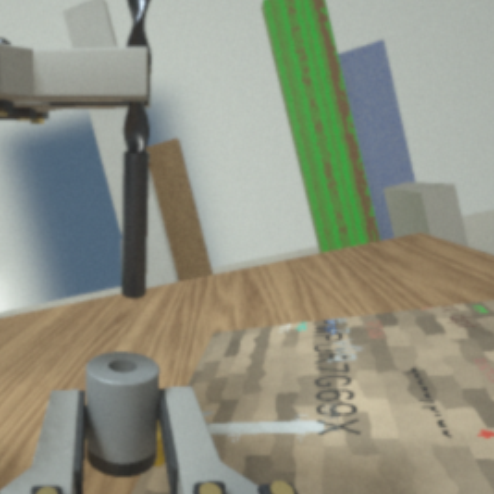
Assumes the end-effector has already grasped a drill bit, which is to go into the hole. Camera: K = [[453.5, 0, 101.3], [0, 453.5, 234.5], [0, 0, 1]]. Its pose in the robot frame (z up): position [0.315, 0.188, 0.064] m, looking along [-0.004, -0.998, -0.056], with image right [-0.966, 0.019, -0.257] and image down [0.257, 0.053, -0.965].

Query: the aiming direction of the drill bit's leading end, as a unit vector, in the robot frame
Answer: [0.26, -0.12, -0.96]

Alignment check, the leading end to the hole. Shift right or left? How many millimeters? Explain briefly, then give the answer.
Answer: Leading end at (133, 295), hole at (122, 366)
Gap along the axis ≈ 21.2 mm
Pushed straight in, it lands at (131, 366)
Its miss has a component of 9.1 px right
Scale that way ≈ 3.46 px/mm
Offset = 9.1 / 3.46 = 2.6 mm
=> Left, 2.6 mm

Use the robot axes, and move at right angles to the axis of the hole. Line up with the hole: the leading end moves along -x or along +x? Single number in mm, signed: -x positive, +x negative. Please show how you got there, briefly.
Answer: Move right ≈ -2.6 mm, along [-0.96, 0.08, -0.27]
Move farther from the camera ≈ 0.2 mm, along [-0.11, -0.99, 0.07]
x: -2.6 × -0.96 + 0.2 × -0.11 = 2.5 mm
=> -2.5

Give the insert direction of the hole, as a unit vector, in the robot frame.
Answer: [0.26, -0.10, -0.96]

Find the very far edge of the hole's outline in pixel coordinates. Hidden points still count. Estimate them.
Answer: (123, 359)

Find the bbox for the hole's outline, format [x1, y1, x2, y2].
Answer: [108, 359, 137, 372]

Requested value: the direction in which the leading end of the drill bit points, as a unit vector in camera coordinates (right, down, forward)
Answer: [-0.01, 0.98, 0.18]
